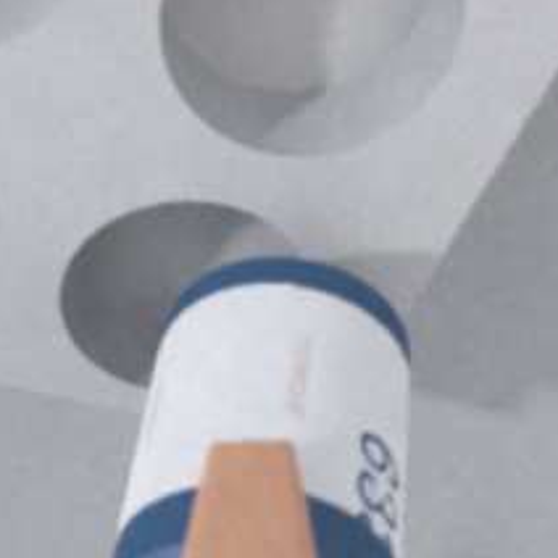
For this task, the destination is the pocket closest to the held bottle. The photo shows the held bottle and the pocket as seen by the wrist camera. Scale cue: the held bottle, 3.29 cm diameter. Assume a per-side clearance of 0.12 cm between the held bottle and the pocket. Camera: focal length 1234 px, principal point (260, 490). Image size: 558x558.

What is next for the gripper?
Swing the held bottle's tail end 10.9° to the right, pivoting on its leading end. Shift the held bottle 13.2 mm to the left. Then push it straight in.
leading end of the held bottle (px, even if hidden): (287, 341)
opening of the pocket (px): (187, 304)
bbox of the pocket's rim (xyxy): [60, 201, 312, 392]
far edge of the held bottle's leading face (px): (292, 415)
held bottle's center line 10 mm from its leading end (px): (280, 395)
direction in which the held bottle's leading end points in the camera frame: [0.11, -0.77, 0.63]
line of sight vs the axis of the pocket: 41.7°
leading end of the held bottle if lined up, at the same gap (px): (190, 352)
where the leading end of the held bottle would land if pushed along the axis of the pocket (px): (281, 294)
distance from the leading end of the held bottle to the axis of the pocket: 13.2 mm
